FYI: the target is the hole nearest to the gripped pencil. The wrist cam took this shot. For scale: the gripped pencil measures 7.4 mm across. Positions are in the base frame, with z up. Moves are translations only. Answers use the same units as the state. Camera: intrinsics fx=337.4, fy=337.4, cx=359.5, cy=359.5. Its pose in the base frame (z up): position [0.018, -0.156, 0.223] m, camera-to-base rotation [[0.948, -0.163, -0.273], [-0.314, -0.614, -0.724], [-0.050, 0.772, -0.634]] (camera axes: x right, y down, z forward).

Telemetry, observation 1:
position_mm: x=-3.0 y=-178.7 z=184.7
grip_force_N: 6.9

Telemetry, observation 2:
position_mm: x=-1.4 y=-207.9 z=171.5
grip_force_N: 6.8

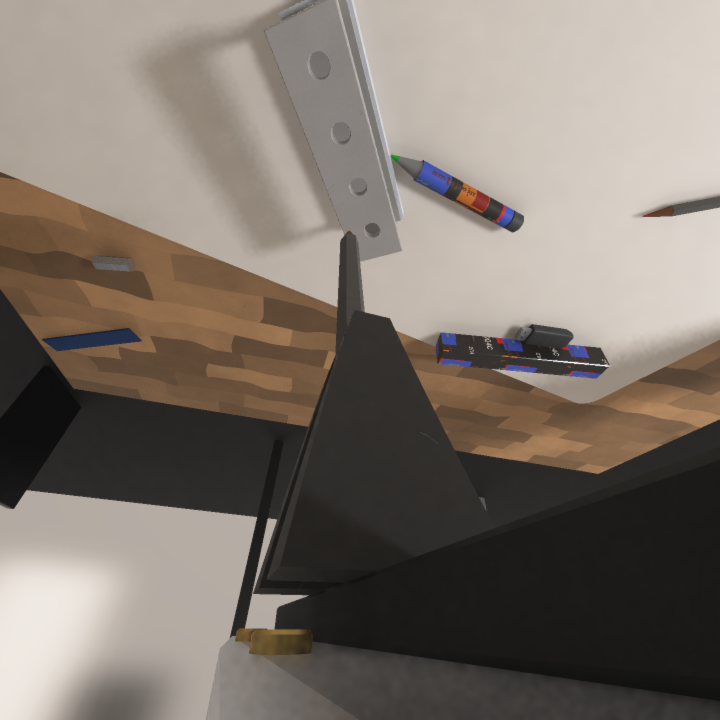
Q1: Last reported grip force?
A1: 6.8 N
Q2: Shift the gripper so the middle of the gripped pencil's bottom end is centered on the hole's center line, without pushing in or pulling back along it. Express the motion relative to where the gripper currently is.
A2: x=2.8 y=2.0 z=0.0
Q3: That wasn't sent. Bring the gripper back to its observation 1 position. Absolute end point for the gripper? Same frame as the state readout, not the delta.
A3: x=-3.0 y=-178.7 z=184.7
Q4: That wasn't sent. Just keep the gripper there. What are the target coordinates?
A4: x=-1.4 y=-207.9 z=171.5
